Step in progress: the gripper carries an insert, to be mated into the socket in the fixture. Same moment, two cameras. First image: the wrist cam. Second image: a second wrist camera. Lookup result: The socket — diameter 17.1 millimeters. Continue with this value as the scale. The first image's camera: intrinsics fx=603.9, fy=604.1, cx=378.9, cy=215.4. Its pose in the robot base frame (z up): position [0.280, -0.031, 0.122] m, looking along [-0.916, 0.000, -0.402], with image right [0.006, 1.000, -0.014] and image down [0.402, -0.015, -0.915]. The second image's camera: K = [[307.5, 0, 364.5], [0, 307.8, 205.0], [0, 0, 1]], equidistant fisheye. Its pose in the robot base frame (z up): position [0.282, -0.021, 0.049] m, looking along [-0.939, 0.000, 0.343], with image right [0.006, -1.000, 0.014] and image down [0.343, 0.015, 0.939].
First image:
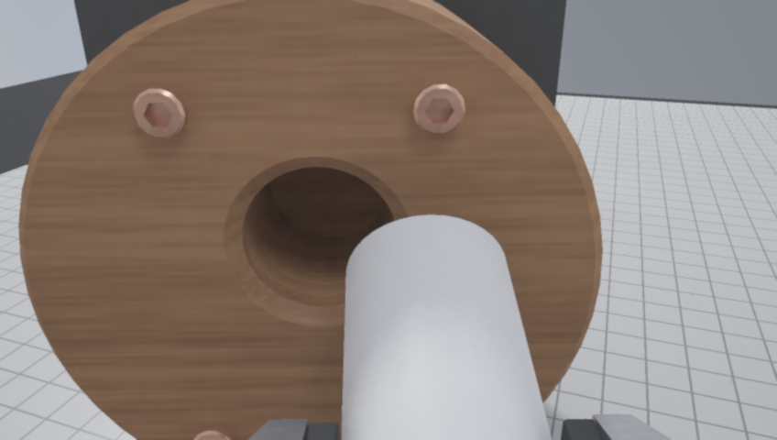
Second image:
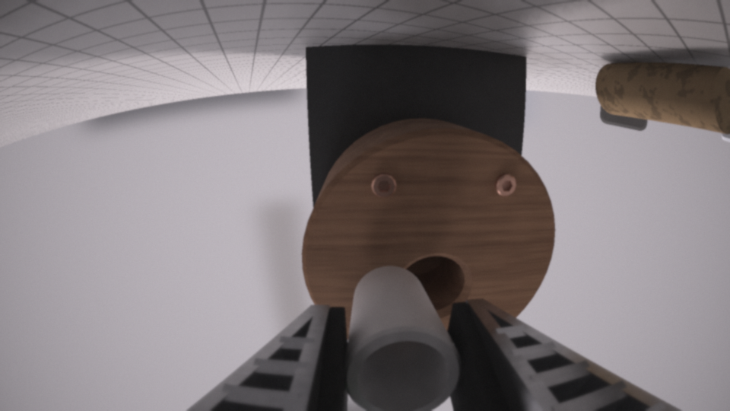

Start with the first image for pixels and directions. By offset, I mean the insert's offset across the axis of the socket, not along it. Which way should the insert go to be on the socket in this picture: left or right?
left
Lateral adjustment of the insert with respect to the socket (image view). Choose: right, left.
Left
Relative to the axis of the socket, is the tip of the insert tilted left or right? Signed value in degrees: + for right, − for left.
-1
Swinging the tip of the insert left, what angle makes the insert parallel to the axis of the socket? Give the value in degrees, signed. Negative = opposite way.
-1
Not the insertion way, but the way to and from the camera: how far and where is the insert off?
0.7 mm too far from the camera
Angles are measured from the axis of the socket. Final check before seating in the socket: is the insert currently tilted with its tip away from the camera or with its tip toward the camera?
It is tilted with its tip 17° toward the camera.
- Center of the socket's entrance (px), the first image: (318, 247)
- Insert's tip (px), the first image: (426, 275)
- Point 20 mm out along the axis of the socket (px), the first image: (296, 363)
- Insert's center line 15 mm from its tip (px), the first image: (440, 408)
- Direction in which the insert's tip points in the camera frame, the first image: [-0.02, -0.65, 0.76]
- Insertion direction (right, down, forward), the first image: [-0.01, -0.40, 0.92]
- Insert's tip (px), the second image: (389, 300)
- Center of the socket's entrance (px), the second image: (433, 289)
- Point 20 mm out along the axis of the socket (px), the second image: (452, 348)
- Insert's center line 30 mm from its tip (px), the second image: (403, 375)
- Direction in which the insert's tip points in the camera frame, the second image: [0.01, -0.06, 1.00]
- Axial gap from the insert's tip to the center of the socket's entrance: 4.8 mm
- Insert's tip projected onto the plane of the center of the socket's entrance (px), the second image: (387, 287)
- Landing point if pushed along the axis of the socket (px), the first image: (422, 254)
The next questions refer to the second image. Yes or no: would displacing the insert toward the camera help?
No
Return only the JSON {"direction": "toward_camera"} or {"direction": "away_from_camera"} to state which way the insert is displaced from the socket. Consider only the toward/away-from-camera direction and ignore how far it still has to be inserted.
{"direction": "toward_camera"}
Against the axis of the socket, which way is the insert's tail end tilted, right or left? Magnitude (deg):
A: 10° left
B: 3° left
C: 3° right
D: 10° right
C
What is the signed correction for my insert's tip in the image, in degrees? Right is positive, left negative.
3°
